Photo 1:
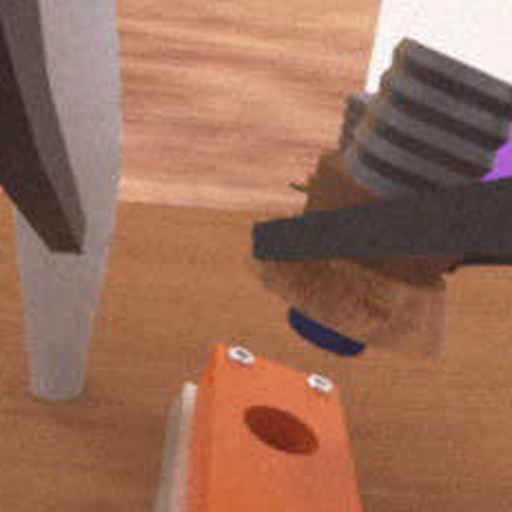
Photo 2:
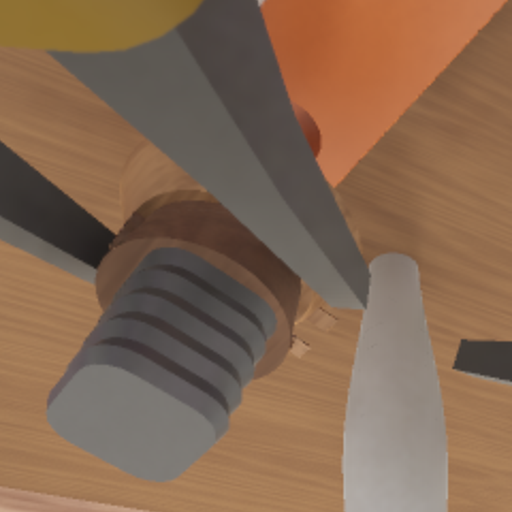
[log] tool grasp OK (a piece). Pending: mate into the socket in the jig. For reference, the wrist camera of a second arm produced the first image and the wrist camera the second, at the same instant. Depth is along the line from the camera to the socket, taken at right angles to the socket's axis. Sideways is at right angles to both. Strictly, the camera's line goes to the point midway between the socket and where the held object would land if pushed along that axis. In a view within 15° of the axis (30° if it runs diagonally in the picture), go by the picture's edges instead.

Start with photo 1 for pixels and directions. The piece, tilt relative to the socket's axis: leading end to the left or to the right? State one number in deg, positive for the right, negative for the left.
-1
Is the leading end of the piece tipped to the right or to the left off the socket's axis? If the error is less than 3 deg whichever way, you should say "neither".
neither
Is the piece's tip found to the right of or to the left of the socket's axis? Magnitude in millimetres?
0.6 mm left
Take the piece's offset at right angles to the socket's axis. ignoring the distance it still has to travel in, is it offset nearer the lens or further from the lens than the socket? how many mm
nearer the lens, 3.6 mm
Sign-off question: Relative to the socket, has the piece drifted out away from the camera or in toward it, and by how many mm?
In toward the camera, 3.6 mm
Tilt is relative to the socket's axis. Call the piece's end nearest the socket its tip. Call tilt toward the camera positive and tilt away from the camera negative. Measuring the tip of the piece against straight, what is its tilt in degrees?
+2°
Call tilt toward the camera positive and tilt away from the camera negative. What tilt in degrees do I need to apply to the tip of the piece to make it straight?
-2°
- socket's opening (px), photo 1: (281, 429)
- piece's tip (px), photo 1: (324, 334)
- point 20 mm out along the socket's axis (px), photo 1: (321, 347)
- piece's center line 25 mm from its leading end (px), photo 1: (385, 216)
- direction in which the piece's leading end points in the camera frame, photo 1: [-0.38, 0.85, 0.37]
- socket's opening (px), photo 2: (279, 133)
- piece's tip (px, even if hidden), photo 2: (258, 200)
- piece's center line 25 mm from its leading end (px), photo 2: (206, 293)
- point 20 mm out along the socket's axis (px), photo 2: (248, 193)
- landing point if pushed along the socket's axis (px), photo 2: (294, 127)
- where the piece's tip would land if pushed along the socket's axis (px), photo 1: (274, 436)
